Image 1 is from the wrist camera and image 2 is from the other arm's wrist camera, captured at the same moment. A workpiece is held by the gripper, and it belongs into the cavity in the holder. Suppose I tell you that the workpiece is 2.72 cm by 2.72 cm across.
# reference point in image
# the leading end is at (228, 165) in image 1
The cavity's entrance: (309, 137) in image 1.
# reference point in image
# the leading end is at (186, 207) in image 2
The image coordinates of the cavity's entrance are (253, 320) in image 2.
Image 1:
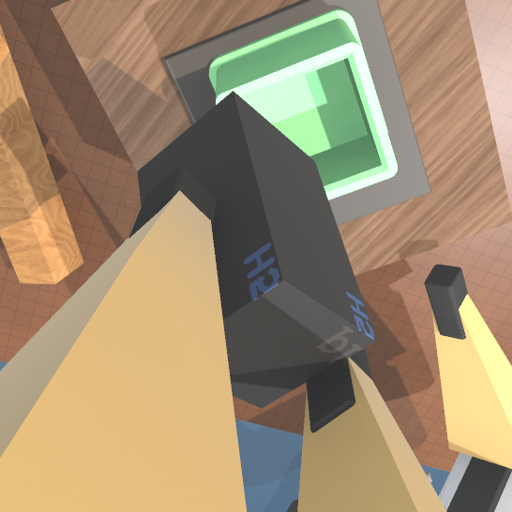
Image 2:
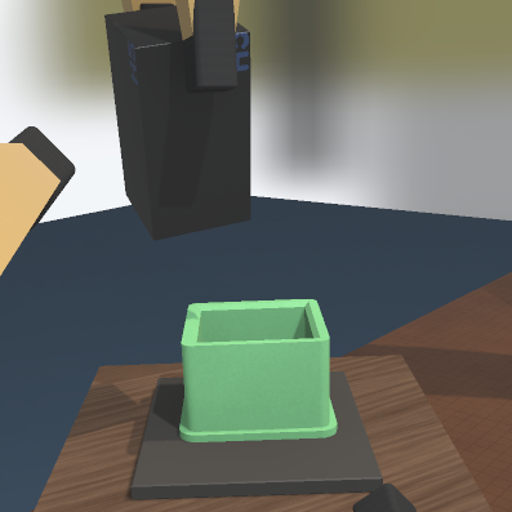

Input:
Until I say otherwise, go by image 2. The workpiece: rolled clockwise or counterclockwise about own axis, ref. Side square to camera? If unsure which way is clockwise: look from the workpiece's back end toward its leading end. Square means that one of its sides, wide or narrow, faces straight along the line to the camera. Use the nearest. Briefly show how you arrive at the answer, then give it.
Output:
Across its leading end, its midline runs from (139, 217) to (232, 197)
Square to the camera, that would run from (137, 210) to (235, 204)
So it's rolled about 17° counterclockwise
Final answer: Counterclockwise

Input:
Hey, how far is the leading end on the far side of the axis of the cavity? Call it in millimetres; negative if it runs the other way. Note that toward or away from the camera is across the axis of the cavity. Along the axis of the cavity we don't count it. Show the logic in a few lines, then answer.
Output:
Image 2: leading end at (186, 207), cavity at (253, 320)
Image 1: leading end at (228, 165), cavity at (309, 137)
Let g be the gap along the axis, d the offset away from image 2's camera, and s the offset to the right in image 2
s ≈ -17.0 mm
In image 2 it looks 31.8 mm out along the axis: 0.95 g + 0.31 d + 0.01 s = 31.8
In image 1 it looks 1.0 mm out along the axis: 0.38 g - 0.92 d - 0.11 s = 1.0
Solving: g = 29.4 mm, d = 13.1 mm
Final answer: 13.1

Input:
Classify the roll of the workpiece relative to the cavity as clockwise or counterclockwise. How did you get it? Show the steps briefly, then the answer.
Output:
Across its leading end, its midline runs from (139, 217) to (232, 197)
Matched to the cavity, that would run from (137, 208) to (235, 206)
So it's rolled about 21° counterclockwise
Final answer: Counterclockwise

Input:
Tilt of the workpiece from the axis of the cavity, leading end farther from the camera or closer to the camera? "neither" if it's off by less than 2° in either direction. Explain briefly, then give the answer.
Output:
If it were straight, the workpiece would be seen about 81° from end-on
It's seen about 61° from end-on
Its back end leans 81 - 61 = 20° closer to the camera, so its leading end points farther from the camera
Final answer: Farther

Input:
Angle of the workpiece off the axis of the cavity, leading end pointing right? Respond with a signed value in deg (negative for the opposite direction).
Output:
-1

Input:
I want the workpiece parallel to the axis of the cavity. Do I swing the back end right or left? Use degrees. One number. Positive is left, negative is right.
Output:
1
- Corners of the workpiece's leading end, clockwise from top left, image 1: (137, 170), (232, 90), (314, 160), (223, 228)
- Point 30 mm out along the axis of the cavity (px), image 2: (250, 210)
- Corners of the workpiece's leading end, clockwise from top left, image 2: (125, 195), (215, 177), (251, 220), (153, 241)
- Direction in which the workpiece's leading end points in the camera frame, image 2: [0.02, 0.77, 0.64]
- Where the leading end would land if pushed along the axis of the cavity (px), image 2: (192, 309)
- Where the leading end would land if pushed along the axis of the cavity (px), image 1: (227, 117)
